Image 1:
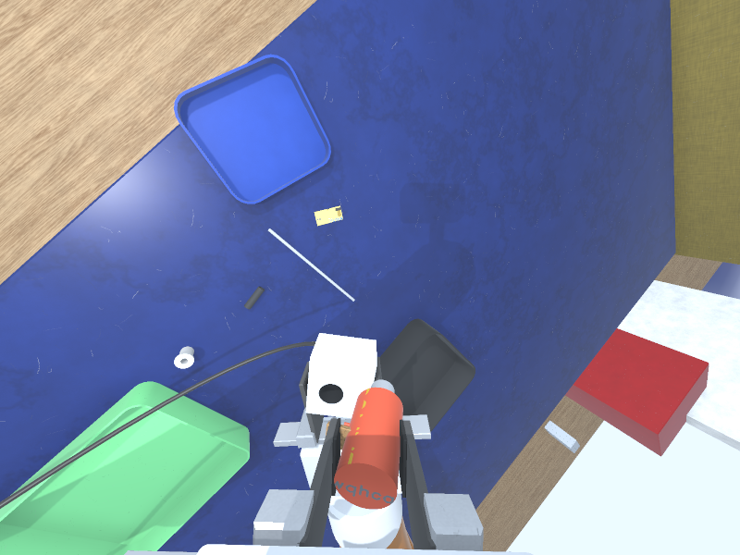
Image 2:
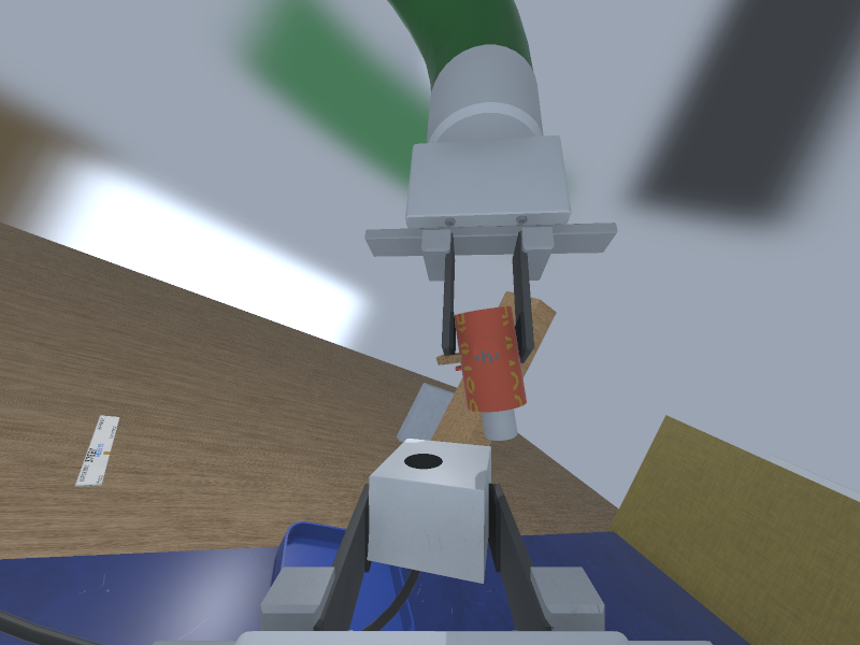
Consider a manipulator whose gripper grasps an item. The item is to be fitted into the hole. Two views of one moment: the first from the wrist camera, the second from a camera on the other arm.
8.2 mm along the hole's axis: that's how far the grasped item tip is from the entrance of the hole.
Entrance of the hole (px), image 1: (331, 394)
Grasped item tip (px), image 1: (382, 389)
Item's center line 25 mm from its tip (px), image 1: (376, 424)
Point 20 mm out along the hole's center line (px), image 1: (325, 420)
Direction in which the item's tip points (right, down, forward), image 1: [0.17, -0.31, 0.94]
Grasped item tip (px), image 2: (501, 435)
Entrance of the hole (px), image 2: (423, 460)
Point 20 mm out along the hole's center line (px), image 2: (424, 411)
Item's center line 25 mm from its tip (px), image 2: (492, 377)
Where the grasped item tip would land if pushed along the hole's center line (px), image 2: (501, 454)
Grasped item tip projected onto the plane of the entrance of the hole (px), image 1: (382, 379)
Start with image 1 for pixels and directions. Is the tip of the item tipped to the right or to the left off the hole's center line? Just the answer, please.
Right
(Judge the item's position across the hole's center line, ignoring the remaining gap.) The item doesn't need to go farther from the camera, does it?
Yes, it does.
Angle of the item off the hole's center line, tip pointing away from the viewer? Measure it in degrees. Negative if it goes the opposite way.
-1
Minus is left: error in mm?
31 mm
